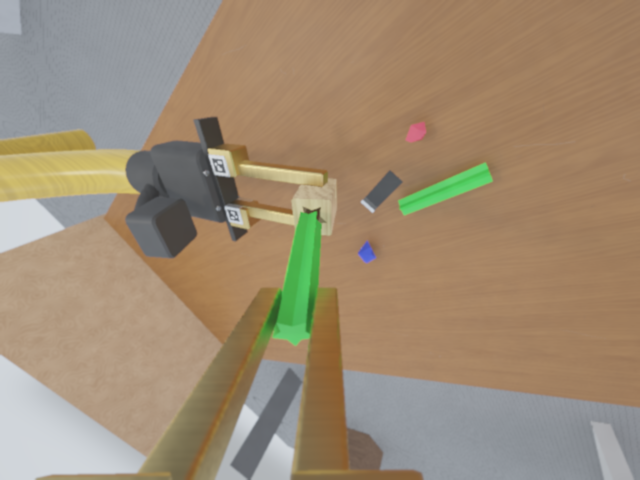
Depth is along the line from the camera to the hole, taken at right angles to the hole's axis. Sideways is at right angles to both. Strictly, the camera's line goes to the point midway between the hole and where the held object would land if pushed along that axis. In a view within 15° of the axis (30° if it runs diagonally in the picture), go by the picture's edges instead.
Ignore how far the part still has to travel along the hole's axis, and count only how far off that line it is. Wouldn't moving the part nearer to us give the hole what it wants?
Yes

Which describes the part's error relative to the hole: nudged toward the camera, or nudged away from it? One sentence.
It's nudged away from the camera.

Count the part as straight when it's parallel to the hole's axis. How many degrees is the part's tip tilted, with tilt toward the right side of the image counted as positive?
-7°

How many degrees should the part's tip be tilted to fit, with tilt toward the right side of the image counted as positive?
7°

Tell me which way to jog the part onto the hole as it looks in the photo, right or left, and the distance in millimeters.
Right, 1.4 millimeters

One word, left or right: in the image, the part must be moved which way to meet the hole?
right
